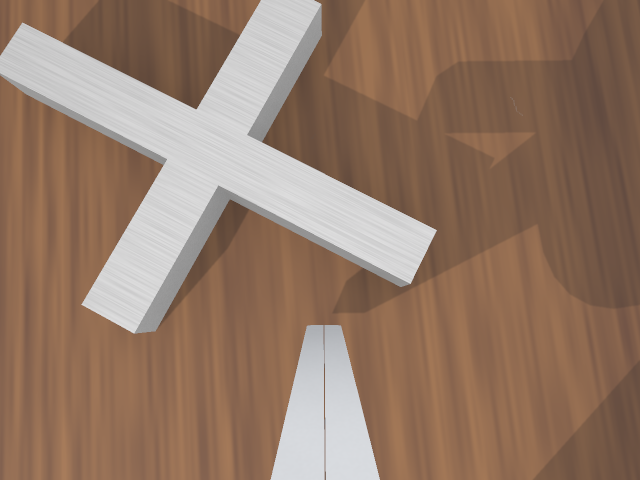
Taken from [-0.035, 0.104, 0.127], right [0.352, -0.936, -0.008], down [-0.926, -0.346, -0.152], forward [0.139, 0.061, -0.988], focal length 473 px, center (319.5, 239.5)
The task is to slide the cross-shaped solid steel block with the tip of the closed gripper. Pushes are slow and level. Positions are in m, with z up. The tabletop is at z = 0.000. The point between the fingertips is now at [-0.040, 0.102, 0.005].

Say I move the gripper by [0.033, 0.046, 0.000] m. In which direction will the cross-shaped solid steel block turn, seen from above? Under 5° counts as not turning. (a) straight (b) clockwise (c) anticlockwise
a
